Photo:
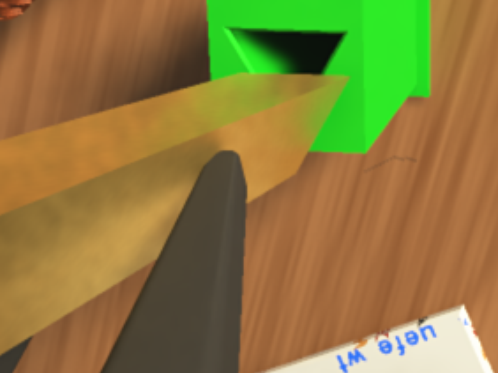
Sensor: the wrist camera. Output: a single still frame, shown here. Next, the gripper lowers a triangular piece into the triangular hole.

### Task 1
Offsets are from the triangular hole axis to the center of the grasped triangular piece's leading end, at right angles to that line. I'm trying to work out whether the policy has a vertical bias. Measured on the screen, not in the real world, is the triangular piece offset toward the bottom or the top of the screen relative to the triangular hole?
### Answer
Bottom
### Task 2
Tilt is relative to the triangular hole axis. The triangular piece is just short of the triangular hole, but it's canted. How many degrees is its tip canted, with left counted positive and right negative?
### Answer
-4°
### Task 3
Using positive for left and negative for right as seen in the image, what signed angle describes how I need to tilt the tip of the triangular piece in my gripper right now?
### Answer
4°
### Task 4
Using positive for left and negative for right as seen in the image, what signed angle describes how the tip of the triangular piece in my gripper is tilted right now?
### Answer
-4°
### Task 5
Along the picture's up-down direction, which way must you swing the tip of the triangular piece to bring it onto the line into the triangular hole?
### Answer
Upward
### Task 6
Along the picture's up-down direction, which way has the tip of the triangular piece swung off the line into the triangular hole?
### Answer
Downward
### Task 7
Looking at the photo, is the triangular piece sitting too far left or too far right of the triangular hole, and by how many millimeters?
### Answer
Too far right, 1.7 mm
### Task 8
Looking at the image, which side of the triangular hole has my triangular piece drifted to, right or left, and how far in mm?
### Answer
Right, 1.7 mm
